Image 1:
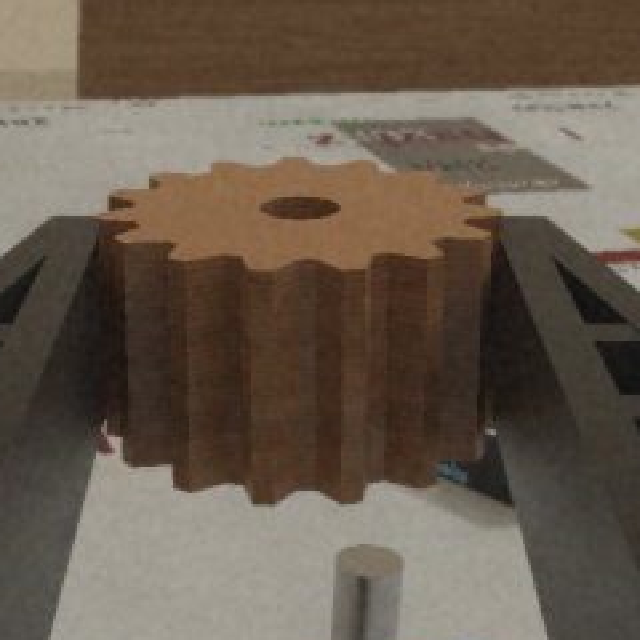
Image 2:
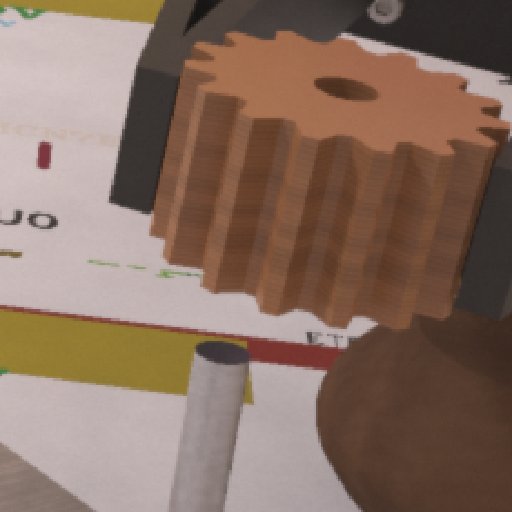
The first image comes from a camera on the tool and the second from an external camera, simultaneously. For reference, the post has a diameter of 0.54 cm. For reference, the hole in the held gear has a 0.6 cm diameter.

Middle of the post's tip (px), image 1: x=369, y=560
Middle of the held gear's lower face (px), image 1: x=299, y=420
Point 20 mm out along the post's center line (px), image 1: x=387, y=322
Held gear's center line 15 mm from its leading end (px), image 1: x=299, y=232
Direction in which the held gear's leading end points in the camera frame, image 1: [0.00, 0.95, 0.32]
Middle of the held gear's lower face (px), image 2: x=305, y=257
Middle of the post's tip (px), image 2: x=223, y=352
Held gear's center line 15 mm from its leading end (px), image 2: x=341, y=108
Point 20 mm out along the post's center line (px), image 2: x=256, y=159
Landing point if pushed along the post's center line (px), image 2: x=284, y=368
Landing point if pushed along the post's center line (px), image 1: x=292, y=557
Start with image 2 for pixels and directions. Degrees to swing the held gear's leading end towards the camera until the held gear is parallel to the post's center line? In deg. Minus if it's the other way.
1
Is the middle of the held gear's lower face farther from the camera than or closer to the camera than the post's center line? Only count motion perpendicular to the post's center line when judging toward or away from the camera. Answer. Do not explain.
Closer
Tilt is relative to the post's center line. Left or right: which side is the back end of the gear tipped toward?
Right
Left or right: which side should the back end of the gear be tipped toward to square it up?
Left
